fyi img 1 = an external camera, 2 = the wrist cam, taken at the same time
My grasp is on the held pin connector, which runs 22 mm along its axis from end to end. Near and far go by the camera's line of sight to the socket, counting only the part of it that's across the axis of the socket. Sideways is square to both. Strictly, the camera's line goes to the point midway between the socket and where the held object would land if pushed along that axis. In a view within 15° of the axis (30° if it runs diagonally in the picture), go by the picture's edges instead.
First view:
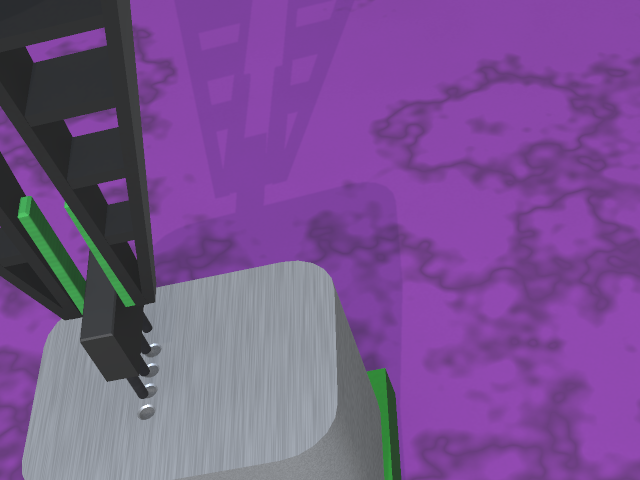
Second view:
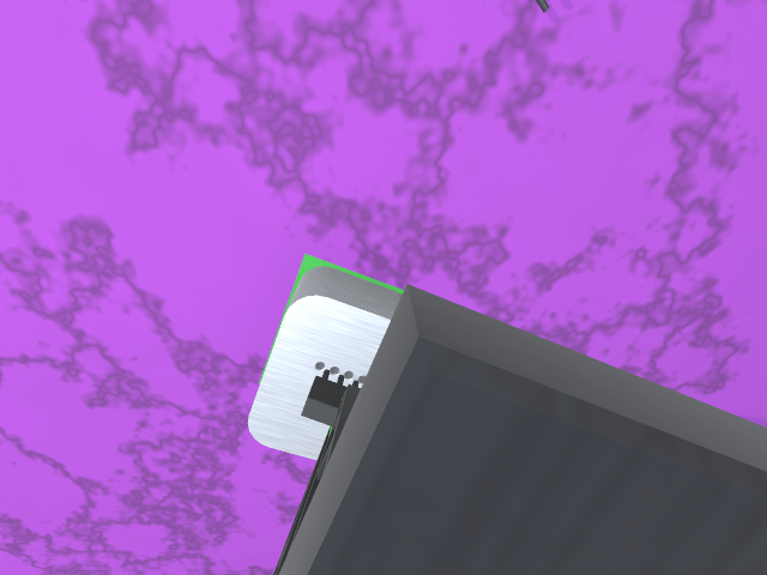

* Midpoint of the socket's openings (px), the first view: [149, 380]
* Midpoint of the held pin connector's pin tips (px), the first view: [145, 361]
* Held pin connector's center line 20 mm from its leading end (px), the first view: [105, 297]
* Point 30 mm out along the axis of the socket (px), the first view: [89, 271]
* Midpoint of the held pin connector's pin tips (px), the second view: [348, 380]
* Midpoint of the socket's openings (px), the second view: [341, 373]
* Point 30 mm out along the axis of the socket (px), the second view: [340, 431]
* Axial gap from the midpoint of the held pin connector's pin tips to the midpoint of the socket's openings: 2.9 mm
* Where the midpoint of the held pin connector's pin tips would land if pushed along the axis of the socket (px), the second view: [348, 375]
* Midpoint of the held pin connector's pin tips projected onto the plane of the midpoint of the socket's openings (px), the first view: [150, 370]

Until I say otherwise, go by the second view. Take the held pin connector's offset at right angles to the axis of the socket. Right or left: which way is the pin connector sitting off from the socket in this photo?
right

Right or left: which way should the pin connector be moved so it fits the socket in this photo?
left

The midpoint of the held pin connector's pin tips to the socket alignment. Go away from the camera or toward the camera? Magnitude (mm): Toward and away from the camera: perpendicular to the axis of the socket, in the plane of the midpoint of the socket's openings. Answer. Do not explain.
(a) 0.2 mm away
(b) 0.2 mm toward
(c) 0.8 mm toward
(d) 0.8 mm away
c

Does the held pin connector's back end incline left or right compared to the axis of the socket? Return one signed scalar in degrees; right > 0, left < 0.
-5

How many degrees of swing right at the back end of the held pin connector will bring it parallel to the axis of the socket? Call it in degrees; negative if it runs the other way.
+5

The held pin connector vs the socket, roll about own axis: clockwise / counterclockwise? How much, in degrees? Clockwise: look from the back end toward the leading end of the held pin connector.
0°

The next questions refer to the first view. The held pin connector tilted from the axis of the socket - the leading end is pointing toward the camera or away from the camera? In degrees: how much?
Away, 5°

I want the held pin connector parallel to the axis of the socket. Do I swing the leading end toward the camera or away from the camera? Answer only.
Toward
